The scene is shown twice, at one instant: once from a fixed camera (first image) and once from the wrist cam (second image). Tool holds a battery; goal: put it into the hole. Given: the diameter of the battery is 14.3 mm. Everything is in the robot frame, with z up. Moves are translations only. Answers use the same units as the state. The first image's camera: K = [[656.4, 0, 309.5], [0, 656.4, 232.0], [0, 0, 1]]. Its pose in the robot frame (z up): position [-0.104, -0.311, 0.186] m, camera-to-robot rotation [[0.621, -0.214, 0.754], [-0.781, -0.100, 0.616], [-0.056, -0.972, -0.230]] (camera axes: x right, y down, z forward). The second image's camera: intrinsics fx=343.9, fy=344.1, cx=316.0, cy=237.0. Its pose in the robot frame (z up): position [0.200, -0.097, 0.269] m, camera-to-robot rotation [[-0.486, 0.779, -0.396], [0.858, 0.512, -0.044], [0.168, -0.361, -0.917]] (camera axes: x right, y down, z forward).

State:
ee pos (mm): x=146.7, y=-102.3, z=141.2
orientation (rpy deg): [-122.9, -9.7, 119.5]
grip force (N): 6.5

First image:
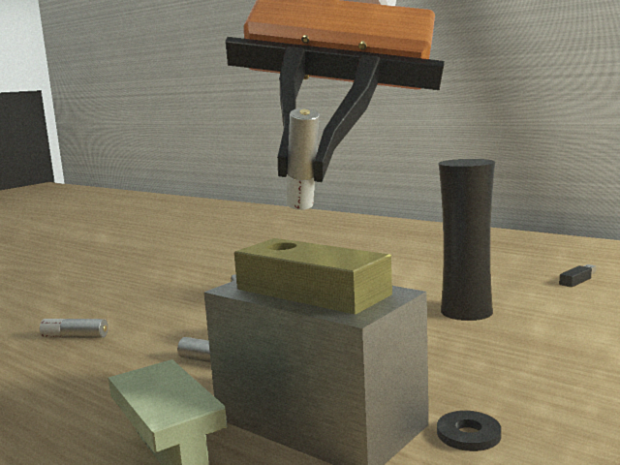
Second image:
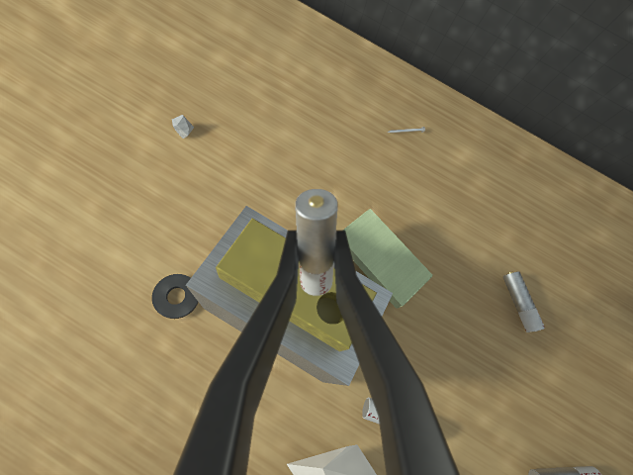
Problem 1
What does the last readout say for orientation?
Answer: [-122.9, -9.7, 119.5]
